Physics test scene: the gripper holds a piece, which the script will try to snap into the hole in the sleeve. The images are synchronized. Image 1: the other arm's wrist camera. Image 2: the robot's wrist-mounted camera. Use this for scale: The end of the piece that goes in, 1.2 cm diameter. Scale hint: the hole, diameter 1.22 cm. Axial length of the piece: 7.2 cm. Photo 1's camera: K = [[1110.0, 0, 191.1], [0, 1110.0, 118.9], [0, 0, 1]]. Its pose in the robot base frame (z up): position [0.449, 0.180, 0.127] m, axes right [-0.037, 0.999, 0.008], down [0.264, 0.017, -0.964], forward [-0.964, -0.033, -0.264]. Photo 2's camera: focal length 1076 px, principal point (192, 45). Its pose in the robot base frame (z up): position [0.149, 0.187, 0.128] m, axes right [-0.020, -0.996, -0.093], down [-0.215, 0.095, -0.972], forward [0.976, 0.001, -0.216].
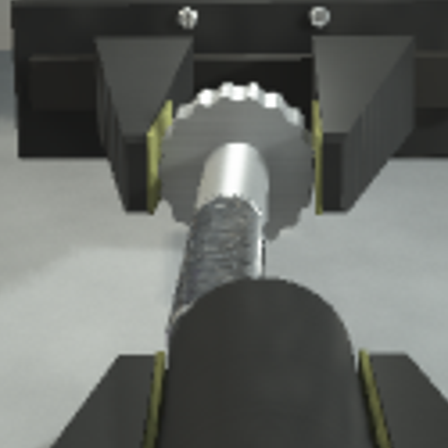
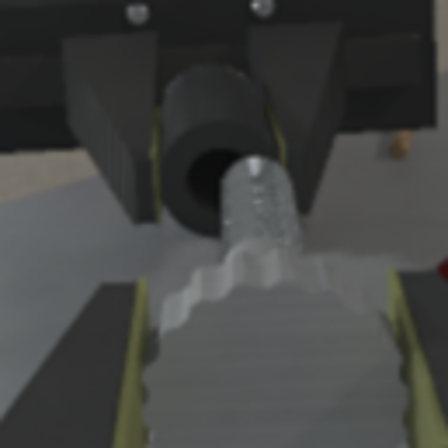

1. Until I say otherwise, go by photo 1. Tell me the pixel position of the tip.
(212, 343)
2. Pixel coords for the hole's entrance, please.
(260, 361)
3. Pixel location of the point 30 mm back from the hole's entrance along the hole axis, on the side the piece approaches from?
(256, 258)
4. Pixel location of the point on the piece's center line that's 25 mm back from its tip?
(223, 261)
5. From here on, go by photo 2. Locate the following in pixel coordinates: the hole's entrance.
(220, 180)
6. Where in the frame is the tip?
(256, 188)
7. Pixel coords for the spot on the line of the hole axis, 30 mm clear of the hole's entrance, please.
(229, 243)
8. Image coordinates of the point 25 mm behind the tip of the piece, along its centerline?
(261, 242)
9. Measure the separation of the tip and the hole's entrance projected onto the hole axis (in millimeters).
5
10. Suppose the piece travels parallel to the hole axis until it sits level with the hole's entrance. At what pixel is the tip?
(254, 180)
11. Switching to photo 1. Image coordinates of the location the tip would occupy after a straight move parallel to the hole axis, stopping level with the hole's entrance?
(211, 363)
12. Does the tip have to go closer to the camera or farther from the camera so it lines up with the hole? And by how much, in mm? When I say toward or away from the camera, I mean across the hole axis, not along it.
0 mm
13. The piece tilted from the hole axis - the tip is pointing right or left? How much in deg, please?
3 degrees left
